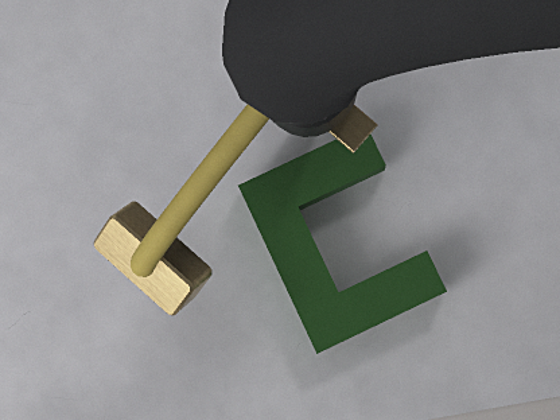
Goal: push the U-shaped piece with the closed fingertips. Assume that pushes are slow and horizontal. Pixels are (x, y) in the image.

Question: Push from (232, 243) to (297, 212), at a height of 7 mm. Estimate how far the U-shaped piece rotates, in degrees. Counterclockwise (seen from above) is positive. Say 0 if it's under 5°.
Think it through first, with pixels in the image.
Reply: In the image, it goes mostly right.
The center of mass is at (331, 244).
The push's line passes above the center of mass.
Pushing right, above the center of mass, turns it clockwise.
Answer: -20
